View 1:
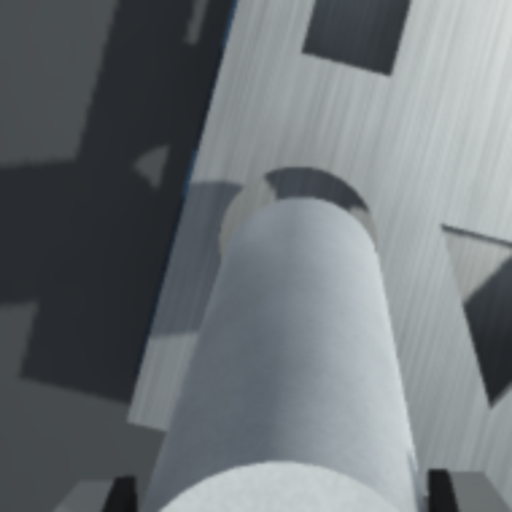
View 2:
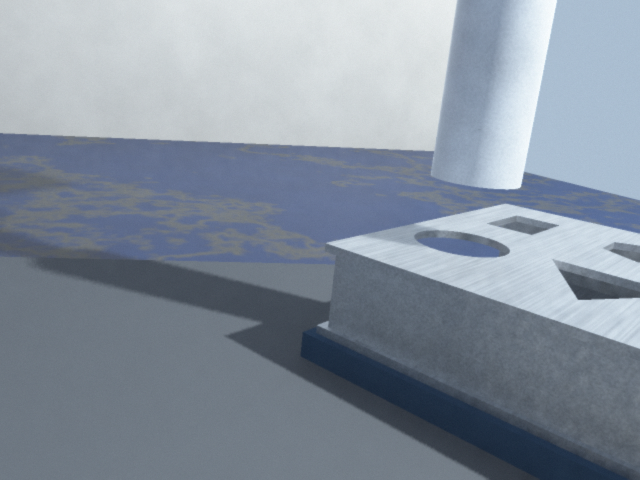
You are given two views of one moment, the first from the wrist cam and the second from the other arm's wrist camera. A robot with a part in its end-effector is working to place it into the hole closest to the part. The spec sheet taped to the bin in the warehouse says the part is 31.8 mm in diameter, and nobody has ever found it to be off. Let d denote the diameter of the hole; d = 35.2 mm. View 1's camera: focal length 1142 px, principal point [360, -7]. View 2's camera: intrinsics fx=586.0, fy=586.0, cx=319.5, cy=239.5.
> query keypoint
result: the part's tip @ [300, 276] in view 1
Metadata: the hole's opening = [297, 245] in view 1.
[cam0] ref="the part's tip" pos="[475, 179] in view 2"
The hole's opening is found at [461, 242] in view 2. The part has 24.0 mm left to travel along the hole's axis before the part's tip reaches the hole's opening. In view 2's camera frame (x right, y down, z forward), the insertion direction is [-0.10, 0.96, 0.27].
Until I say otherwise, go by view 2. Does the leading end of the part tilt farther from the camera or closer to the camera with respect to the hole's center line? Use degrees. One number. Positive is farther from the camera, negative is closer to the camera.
0
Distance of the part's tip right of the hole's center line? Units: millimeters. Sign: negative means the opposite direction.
+1
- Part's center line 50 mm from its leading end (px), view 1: [294, 366]
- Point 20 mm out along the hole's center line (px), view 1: [295, 270]
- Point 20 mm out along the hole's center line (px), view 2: [470, 190]
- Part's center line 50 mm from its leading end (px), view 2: [499, 34]
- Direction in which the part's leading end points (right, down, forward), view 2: [-0.10, 0.96, 0.27]
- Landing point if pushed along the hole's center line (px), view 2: [464, 243]
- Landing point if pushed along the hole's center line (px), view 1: [302, 246]
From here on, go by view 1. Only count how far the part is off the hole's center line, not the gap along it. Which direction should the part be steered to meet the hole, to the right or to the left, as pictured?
It should be steered to the left.
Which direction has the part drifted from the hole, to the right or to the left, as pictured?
It has drifted to the right.
